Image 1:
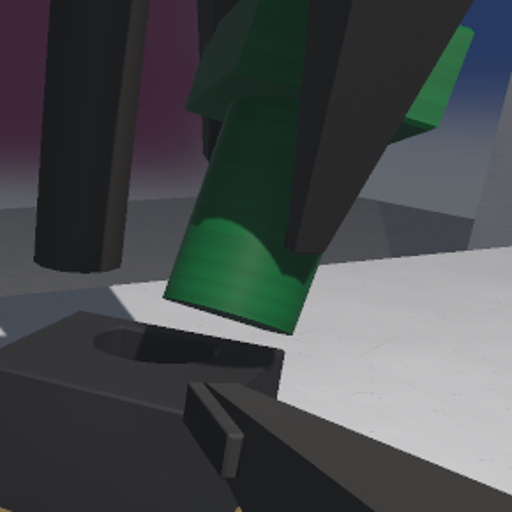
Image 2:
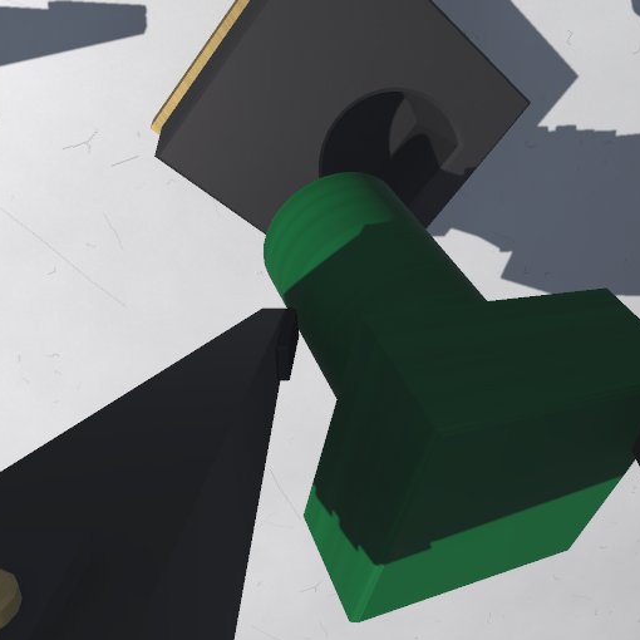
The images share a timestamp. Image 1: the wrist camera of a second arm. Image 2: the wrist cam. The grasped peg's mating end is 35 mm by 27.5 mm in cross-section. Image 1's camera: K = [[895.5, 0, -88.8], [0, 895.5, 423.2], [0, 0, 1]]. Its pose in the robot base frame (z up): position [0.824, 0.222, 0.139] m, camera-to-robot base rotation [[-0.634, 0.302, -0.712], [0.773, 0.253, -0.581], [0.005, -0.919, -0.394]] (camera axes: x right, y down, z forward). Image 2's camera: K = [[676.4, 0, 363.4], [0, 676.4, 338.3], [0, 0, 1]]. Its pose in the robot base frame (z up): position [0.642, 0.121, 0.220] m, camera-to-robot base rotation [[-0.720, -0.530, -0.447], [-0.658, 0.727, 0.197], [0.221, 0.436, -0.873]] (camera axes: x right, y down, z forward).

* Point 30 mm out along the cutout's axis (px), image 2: [430, 198]
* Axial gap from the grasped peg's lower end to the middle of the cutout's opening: 12.9 mm

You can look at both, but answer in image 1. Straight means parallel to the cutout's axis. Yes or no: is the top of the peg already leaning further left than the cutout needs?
no

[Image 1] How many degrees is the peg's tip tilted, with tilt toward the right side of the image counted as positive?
-12°

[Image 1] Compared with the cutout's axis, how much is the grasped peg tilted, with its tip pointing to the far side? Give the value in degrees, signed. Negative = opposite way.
-18
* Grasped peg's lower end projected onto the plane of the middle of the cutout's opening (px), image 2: [325, 223]
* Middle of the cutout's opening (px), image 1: [153, 342]

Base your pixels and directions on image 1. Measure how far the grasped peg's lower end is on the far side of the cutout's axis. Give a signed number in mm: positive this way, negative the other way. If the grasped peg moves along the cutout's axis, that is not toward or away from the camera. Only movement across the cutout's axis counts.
-11.4

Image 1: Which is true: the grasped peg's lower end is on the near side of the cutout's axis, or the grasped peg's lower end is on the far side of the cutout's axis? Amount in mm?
Near side, 11.4 mm
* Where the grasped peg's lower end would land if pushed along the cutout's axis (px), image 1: [219, 361]
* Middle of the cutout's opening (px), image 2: [393, 167]
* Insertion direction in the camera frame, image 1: [0.00, 0.92, 0.39]
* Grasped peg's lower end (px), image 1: [226, 316]
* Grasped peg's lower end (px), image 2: [335, 239]
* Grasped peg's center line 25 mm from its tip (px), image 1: [258, 225]

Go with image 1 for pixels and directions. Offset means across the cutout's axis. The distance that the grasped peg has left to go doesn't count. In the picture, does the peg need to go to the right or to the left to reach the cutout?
It needs to go to the left.

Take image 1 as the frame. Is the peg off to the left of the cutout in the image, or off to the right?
It's off to the right.
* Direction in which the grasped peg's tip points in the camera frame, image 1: [-0.29, 0.94, 0.15]

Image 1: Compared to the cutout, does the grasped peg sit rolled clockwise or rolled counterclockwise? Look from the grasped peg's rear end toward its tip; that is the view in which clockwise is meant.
Counterclockwise

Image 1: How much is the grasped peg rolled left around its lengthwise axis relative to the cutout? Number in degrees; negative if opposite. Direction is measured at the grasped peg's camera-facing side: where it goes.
-32
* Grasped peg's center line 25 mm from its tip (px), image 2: [381, 306]

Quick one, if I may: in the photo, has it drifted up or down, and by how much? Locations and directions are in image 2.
Down, 13.1 mm

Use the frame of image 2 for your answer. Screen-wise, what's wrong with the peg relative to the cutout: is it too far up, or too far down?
It's too far down on the screen.
